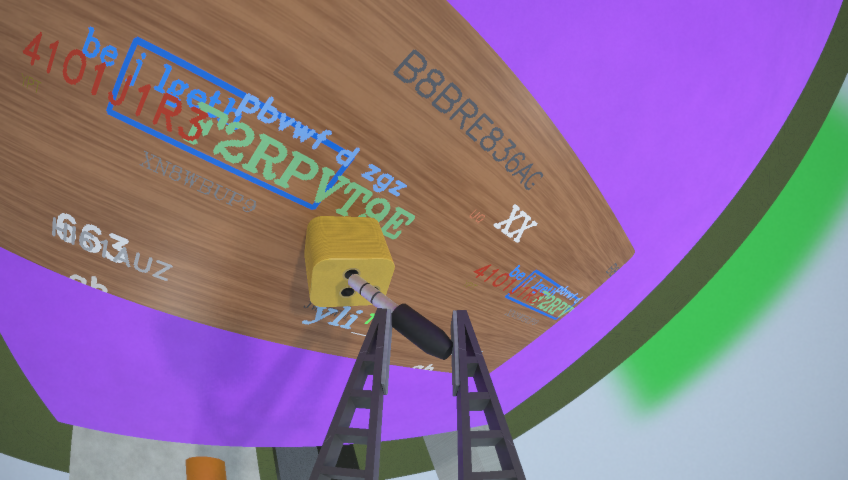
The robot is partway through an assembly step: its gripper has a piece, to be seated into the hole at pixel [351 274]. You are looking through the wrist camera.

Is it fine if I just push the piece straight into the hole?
Not yet. Tilt the piece's tail end 29° to the left and 3° away from the viewer, pivoting on its tip. Move the piece 6.2 mm away from the viewer. Then push it straight in.

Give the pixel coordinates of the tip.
(352, 278)

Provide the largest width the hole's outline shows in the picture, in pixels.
14 px

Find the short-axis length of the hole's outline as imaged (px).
10 px

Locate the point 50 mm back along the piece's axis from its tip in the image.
(435, 342)

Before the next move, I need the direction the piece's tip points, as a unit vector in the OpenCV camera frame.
[-0.74, -0.45, 0.51]

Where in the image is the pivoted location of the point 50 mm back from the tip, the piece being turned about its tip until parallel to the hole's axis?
(378, 376)

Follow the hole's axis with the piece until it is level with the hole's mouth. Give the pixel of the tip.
(348, 265)

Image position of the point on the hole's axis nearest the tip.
(354, 287)
